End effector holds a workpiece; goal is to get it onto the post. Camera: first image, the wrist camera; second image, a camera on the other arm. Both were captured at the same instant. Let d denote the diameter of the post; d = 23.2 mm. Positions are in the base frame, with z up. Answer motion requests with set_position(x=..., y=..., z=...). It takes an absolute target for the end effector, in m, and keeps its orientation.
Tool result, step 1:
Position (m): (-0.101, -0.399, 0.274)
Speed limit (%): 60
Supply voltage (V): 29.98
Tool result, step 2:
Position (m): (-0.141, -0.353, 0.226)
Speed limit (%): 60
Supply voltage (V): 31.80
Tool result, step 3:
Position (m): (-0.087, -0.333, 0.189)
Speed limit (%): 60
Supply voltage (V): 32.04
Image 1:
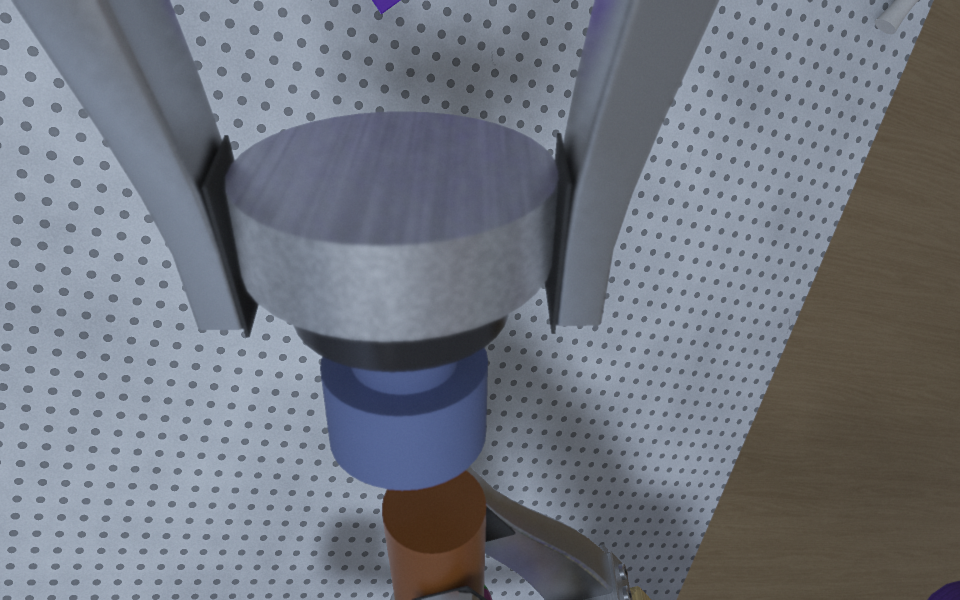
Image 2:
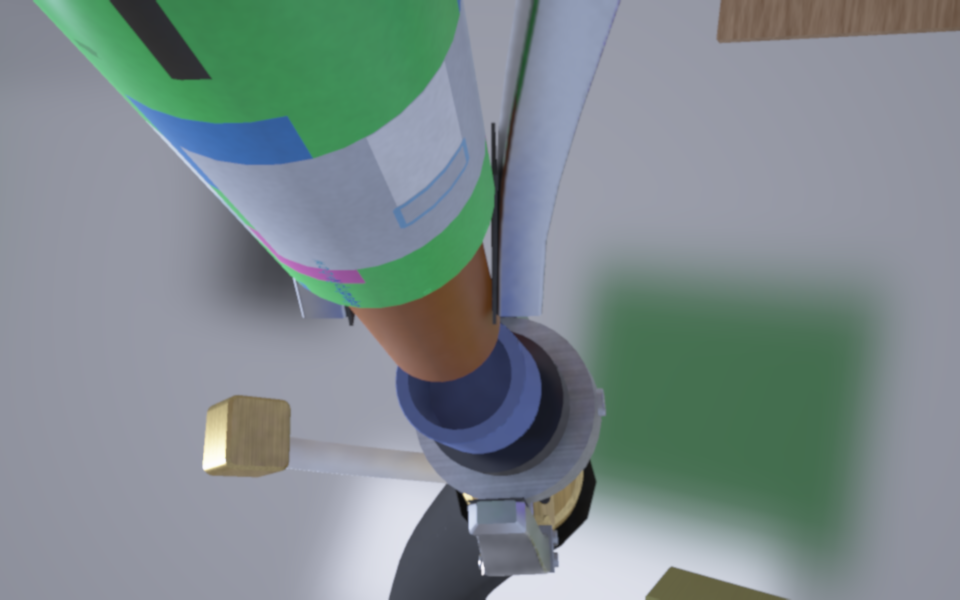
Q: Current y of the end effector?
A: -0.333
